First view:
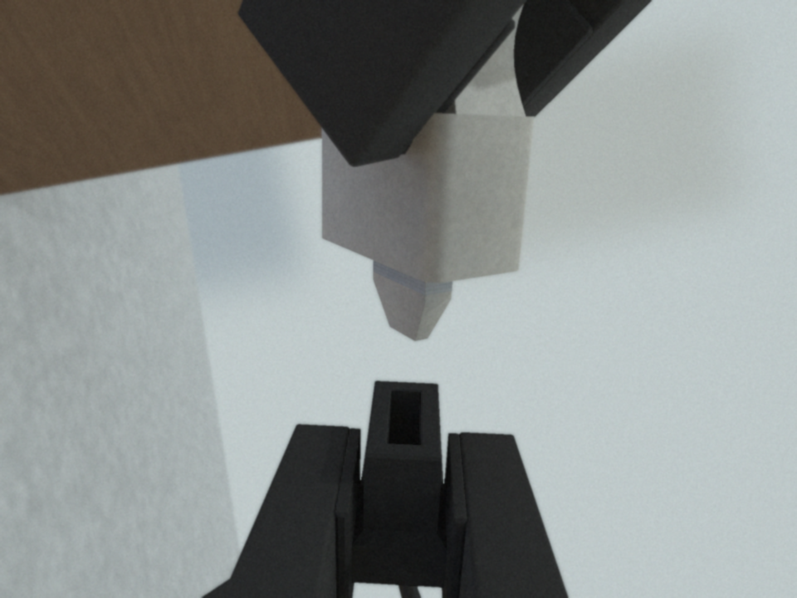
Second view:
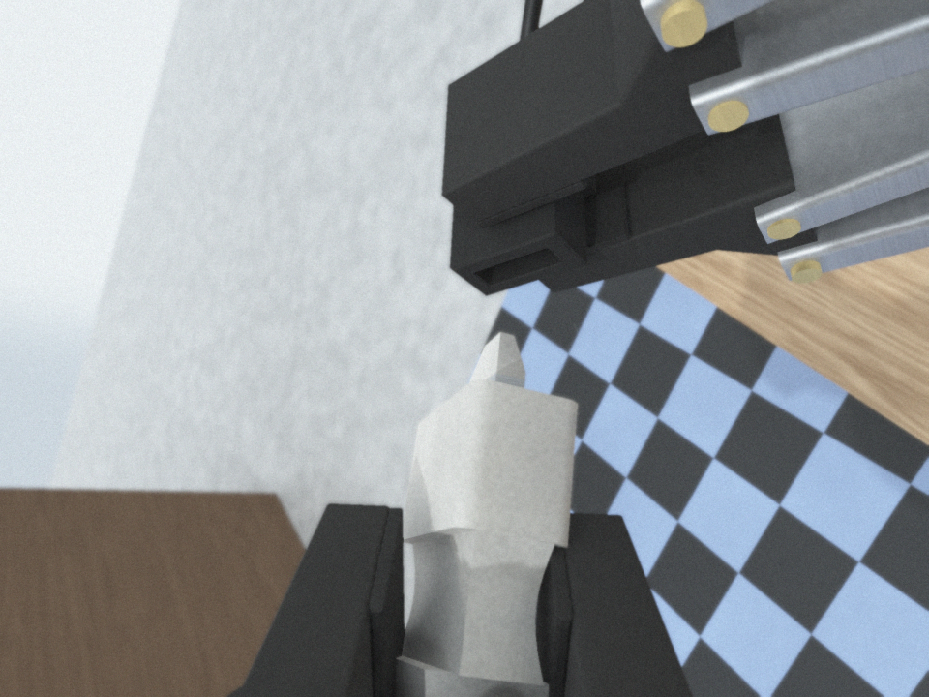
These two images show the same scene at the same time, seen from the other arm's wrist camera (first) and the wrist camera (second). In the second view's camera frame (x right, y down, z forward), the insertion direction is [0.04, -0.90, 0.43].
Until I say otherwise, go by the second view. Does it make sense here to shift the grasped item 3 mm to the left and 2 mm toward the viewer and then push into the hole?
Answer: No. That move goes the wrong way. Swing the grasped item's rear end 5° to the right and 3° toward the viewer, pivoting on its tip. Roll it 35° clockwise, as seen from its rear end. Shift the grasped item 3 mm to the right and 2 mm toward the viewer. Then push it straight in.
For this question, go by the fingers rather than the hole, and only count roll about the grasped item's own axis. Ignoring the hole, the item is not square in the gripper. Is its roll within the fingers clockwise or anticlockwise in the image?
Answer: Clockwise
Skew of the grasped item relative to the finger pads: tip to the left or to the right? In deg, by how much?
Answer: right, 5°
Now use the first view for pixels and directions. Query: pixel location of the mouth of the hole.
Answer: (405, 414)
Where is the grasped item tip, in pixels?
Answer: (408, 332)
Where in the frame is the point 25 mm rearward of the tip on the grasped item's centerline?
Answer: (415, 159)
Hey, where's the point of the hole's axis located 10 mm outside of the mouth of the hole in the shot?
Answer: (407, 356)
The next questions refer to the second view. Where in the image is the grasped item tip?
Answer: (499, 340)
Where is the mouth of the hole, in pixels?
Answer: (517, 268)
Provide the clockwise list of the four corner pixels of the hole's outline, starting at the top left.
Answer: (474, 273), (547, 248), (562, 263), (490, 286)
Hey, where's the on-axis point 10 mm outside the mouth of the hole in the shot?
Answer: (517, 323)
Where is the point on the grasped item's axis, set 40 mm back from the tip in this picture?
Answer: (466, 612)
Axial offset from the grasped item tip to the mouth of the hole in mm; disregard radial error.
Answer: 12 mm
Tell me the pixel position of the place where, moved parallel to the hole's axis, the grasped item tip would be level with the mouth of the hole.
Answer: (500, 274)
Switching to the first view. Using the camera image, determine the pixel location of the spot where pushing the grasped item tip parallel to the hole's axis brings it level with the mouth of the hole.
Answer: (405, 402)
